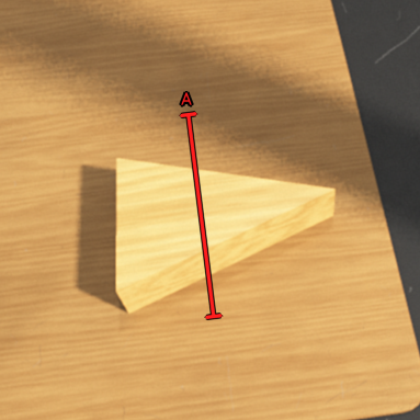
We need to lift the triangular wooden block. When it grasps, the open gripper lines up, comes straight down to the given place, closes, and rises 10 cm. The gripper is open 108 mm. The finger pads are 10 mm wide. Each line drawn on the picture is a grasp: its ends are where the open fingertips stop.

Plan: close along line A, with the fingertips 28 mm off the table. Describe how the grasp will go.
The fingers miss it, and close on air.
